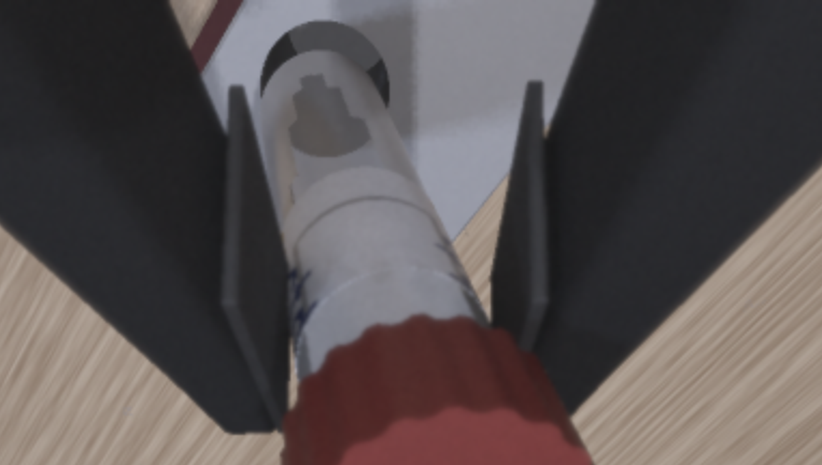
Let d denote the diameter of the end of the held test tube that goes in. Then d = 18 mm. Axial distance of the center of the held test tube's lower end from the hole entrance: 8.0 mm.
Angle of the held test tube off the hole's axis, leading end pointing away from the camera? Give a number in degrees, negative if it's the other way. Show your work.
Leading end at [320, 114]
50 mm back along its center line: [361, 247]
If it were straight, that would be at [290, 252]
The difference has a component of 19.9 px towards the camera
At about 8.66 px/mm, that's 19.9 / 8.66 = 2.3 mm
Its rear end leans asin(2.3 / 50) = 3° that way, so its leading end points away from the camera
Final answer: 3

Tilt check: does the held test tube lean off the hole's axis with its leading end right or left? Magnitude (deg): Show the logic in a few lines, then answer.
Leading end at [320, 114]
50 mm back along its center line: [361, 247]
If it were straight, that would be at [290, 252]
The difference has a component of 67.5 px right
At about 9.15 px/mm, that's 67.5 / 9.15 = 7.4 mm
Its rear end leans asin(7.4 / 50) = 9° that way, so its leading end points left
Final answer: left, 9°

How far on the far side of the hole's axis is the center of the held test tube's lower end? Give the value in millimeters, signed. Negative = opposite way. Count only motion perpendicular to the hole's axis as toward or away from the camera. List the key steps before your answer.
Leading end at [320, 114], hole at [324, 91]
Gap along the axis ≈ 8.0 mm
Pushed straight in, it lands at [323, 98]
Its miss has a component of 6.9 px away from the camera
Scale that way ≈ 6.79 px/mm
Offset = 6.9 / 6.79 = 1.0 mm
Final answer: 1.0

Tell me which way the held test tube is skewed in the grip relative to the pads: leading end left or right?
left

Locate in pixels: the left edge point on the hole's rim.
[261, 74]

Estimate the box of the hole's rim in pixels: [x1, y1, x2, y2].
[260, 20, 389, 157]

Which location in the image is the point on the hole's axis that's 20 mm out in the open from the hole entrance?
[315, 133]
